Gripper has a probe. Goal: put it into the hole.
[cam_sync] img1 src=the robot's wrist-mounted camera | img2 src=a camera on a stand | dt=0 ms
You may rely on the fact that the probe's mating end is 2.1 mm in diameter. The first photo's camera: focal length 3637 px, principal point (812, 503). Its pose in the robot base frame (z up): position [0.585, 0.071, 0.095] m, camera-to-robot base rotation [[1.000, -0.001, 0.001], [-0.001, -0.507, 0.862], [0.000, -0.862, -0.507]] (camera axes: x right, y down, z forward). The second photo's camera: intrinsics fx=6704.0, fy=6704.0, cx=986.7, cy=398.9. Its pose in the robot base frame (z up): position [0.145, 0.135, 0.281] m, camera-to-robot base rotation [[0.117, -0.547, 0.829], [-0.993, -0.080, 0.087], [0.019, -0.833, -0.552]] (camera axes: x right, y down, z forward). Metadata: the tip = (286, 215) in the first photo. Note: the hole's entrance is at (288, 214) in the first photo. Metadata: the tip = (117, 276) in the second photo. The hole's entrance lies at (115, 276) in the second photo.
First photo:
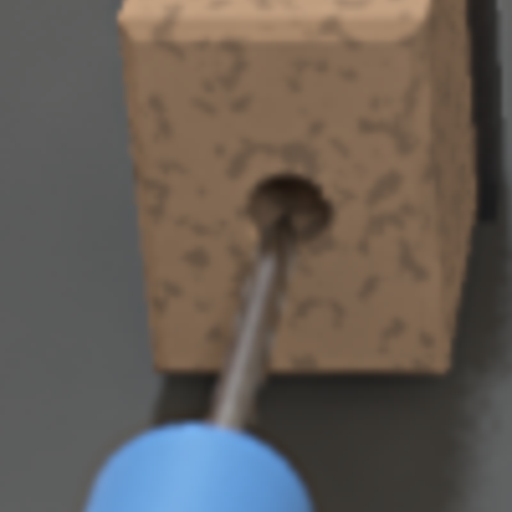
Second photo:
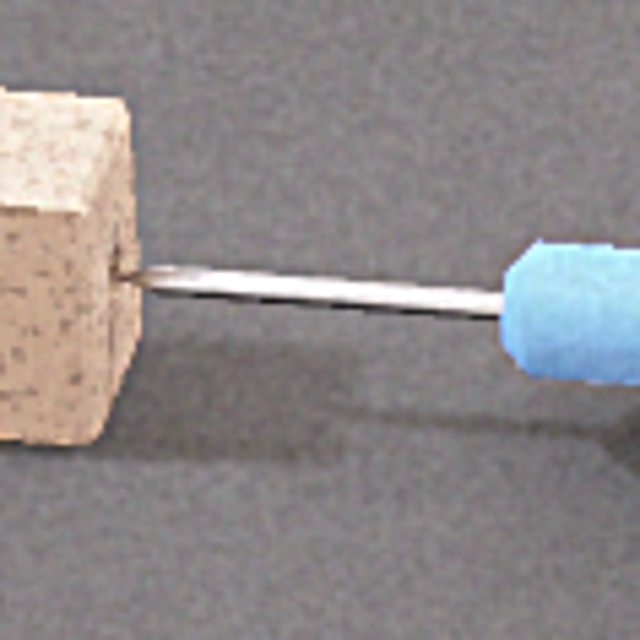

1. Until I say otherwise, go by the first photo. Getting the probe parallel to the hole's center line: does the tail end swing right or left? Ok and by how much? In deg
0 degrees
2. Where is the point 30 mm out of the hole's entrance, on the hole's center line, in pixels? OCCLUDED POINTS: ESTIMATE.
(207, 504)
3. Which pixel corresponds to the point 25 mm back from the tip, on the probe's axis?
(221, 450)
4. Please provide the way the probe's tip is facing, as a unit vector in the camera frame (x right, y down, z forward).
[0.00, -0.51, 0.86]
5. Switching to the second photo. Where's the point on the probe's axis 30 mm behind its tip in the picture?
(514, 307)
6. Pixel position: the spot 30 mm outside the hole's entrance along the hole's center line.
(512, 307)
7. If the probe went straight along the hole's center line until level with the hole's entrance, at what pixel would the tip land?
(115, 276)
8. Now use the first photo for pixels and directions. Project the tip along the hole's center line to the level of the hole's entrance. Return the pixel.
(286, 214)
